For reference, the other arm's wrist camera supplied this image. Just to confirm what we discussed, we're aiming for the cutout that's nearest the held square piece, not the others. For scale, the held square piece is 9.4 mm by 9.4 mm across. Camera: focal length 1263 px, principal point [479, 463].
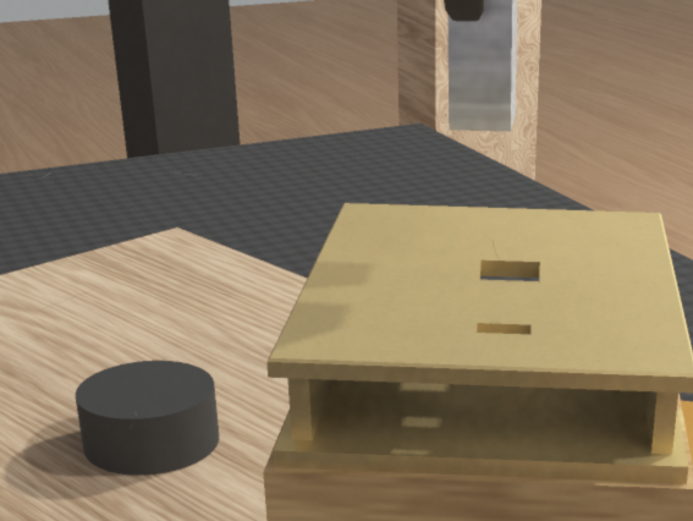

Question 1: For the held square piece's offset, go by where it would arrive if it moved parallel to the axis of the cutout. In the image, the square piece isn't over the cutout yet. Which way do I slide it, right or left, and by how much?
Right, 4.7 mm
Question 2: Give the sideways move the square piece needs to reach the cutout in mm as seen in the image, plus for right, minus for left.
+4.7 mm
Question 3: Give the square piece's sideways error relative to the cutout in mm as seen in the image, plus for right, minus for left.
-4.7 mm
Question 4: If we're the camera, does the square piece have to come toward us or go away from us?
toward us
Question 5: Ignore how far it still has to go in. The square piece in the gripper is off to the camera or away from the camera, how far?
Away from the camera, 1.9 mm.
